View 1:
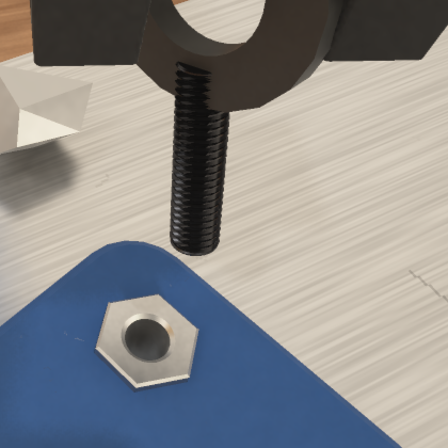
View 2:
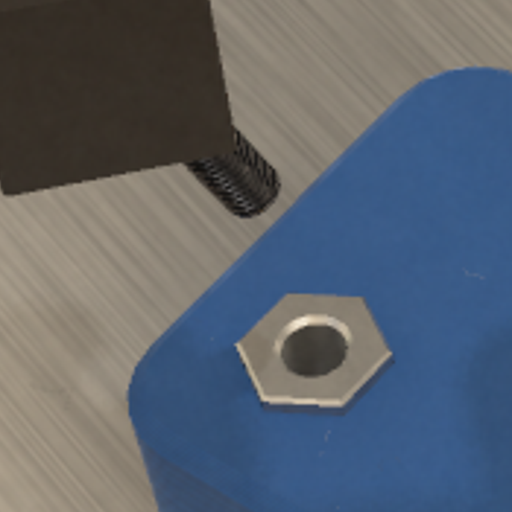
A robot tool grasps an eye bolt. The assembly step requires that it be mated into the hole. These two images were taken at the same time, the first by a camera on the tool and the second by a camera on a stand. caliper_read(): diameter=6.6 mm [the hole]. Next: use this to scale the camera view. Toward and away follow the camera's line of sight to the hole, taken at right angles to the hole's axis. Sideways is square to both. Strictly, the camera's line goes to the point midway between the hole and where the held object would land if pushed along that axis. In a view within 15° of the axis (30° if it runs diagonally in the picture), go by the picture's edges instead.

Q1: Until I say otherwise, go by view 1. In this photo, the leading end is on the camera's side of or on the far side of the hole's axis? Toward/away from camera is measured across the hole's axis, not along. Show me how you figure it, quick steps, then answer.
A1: View 1: leading end at (194, 241), hole at (148, 337)
View 2: leading end at (252, 191), hole at (313, 346)
Let g be the gap along the axis, d the offset away from view 1's camera, and s the offset to the right in view 1
s ≈ 1.0 mm
In view 1 it looks 12.9 mm out along the axis: 0.46 g + 0.89 d - 0.01 s = 12.9
In view 2 it looks -2.3 mm across the axis (right is positive): -0.9 d + 0.45 s = -2.3
Solving: g = 22.2 mm, d = 3.1 mm
Answer: far side

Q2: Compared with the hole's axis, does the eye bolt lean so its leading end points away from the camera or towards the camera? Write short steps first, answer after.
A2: Leading end at (194, 241)
20 mm back along its center line: (202, 97)
If it were straight, that would be at (236, 135)
The difference has a component of 33.0 px away from the camera
At about 6.97 px/mm, that's 33.0 / 6.97 = 4.7 mm
Its back end leans asin(4.7 / 20) = 14° that way, so its leading end points towards the camera
Answer: towards

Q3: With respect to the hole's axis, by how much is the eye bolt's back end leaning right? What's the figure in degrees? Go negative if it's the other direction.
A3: -13
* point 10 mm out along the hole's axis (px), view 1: (160, 305)
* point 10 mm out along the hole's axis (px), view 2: (299, 284)
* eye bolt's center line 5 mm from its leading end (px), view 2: (229, 166)
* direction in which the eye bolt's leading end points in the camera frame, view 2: [0.30, 0.39, 0.87]
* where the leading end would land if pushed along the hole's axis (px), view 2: (286, 333)
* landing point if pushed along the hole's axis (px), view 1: (161, 322)
